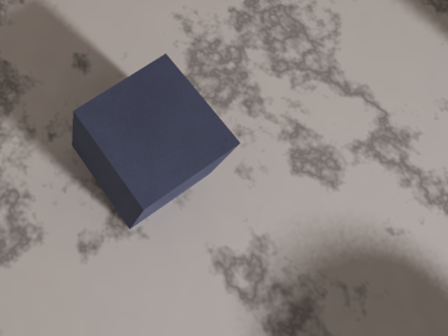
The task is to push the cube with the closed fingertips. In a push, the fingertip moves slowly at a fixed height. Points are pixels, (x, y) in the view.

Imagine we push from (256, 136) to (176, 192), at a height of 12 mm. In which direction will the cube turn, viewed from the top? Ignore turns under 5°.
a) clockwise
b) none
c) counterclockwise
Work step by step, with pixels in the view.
In the view, it goes mostly left.
The center of mass is at (147, 144). Projected to the push's height, it's at (143, 152).
The push's line passes below the center of mass.
Pushing left, below the center of mass, turns it clockwise.
Answer: a
